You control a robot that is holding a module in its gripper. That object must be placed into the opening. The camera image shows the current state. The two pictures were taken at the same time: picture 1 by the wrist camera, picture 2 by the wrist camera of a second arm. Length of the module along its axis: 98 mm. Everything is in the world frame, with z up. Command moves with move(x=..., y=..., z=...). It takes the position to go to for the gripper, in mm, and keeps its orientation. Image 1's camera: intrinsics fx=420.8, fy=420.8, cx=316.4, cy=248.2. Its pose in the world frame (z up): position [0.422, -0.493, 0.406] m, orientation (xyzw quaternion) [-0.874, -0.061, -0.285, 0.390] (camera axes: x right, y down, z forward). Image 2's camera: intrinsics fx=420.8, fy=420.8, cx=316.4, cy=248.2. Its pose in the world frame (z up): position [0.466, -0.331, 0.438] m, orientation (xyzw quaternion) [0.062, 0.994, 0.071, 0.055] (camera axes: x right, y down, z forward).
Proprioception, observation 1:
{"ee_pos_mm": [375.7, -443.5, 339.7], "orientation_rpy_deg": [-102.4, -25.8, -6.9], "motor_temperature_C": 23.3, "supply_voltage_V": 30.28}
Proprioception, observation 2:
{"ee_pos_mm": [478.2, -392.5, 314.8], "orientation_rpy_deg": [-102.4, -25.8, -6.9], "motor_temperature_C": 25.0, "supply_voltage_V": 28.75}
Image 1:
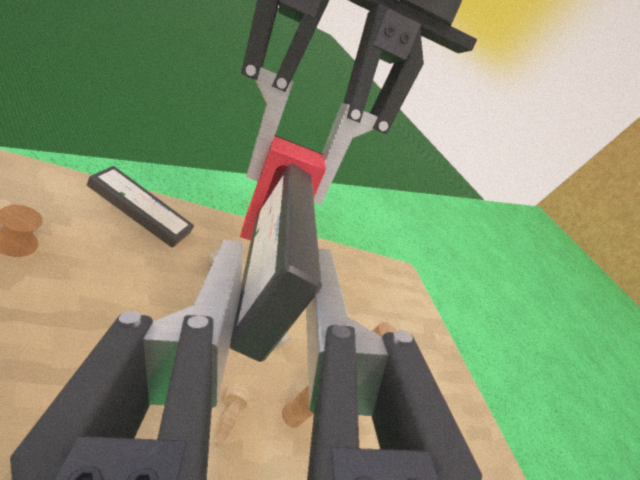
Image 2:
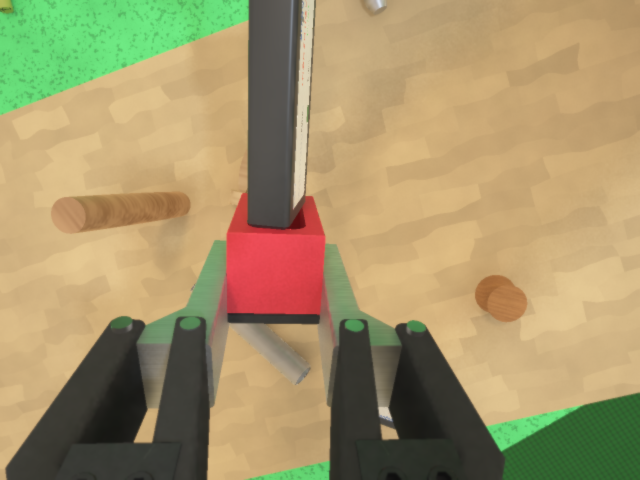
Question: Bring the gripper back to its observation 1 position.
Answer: move(x=375.7, y=-443.5, z=339.7)

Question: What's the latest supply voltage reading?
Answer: 28.75 V

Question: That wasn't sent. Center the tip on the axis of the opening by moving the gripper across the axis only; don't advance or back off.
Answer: move(x=479.5, y=-393.6, z=310.6)
